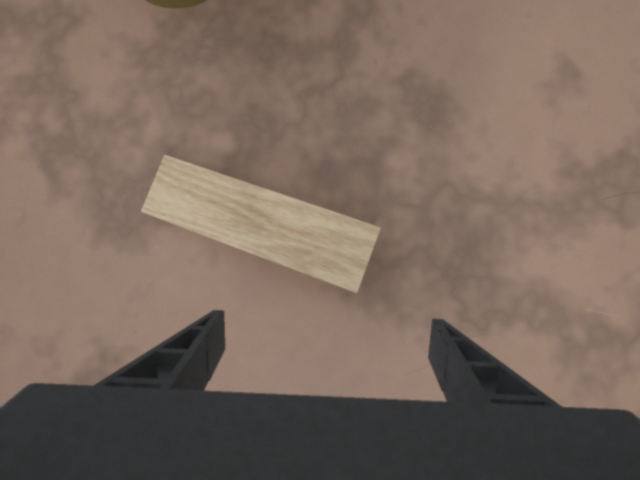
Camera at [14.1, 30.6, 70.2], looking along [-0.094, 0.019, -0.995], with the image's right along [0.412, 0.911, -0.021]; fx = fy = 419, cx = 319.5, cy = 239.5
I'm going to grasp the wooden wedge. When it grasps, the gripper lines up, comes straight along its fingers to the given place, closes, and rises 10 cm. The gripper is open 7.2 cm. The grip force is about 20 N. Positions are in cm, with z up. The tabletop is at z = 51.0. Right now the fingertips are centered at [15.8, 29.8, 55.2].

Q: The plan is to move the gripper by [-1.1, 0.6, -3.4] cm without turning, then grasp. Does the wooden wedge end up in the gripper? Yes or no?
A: No

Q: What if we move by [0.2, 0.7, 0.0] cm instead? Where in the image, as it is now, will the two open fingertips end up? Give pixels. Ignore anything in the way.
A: [246, 327] and [451, 335]

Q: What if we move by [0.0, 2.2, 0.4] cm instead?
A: [279, 305] and [490, 313]

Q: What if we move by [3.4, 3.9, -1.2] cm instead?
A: [363, 367] and [557, 375]

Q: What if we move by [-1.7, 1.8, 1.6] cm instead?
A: [243, 262] and [470, 270]

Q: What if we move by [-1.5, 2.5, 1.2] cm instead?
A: [267, 260] and [488, 269]

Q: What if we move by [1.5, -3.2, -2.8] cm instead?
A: [183, 386] and [357, 394]

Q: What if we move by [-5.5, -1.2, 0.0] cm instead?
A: [136, 203] and [333, 210]
